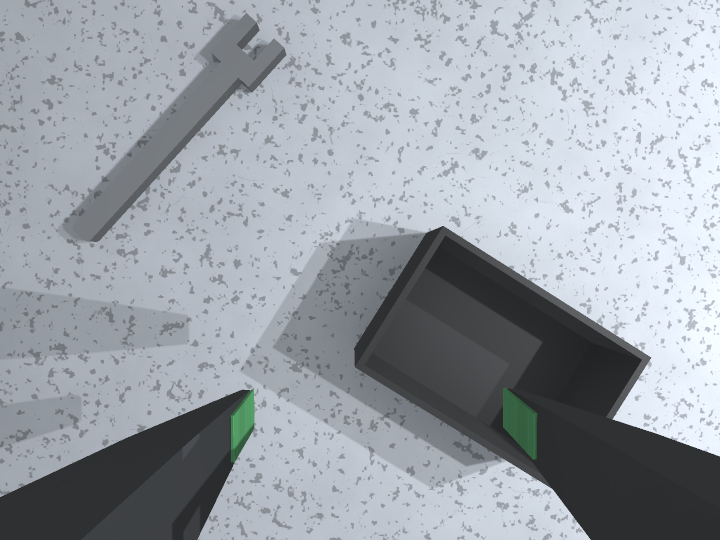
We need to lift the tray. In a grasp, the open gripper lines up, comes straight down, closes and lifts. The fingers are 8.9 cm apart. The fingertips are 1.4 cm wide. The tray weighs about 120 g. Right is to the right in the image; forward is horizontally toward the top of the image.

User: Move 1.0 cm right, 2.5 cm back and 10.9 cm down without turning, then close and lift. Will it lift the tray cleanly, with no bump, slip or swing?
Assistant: Yes

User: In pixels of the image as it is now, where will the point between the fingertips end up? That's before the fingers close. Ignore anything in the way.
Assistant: (382, 383)

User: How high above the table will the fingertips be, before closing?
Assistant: 3.0 cm

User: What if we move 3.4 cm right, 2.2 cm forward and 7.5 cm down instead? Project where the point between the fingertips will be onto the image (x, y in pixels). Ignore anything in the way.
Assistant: (431, 317)

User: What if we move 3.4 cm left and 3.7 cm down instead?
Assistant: (299, 378)

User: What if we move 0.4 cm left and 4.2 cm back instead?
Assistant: (368, 523)

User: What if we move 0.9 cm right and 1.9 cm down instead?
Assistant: (397, 391)
